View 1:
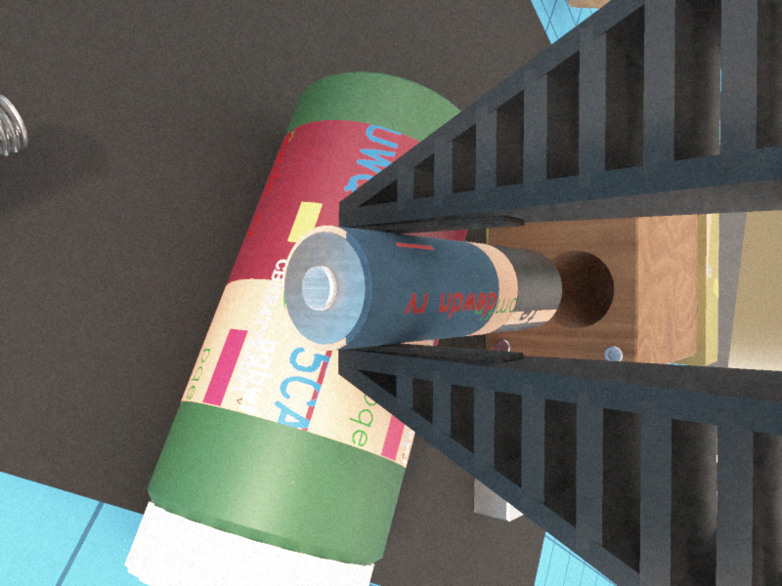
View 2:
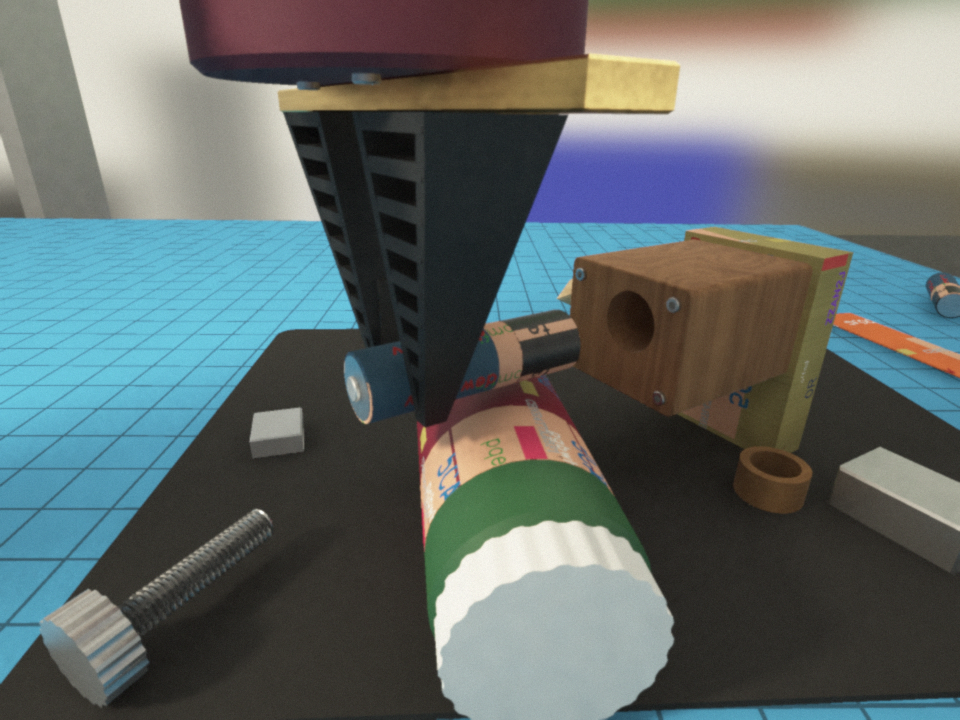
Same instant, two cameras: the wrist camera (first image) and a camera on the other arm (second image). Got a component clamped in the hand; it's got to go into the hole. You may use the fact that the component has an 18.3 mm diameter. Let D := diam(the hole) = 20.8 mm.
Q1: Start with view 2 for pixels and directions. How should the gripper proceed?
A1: It's lined up and straight, so guide it straight in.
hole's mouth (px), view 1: (574, 289)
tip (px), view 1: (524, 289)
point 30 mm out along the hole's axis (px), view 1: (523, 289)
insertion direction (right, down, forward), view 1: [0.62, 0.00, 0.78]
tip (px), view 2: (561, 338)
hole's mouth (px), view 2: (629, 322)
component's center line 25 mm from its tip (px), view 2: (492, 355)
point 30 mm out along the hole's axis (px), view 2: (558, 339)
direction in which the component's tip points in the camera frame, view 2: [0.84, -0.21, 0.49]
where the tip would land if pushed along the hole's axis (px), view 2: (629, 322)
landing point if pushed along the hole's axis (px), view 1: (574, 289)
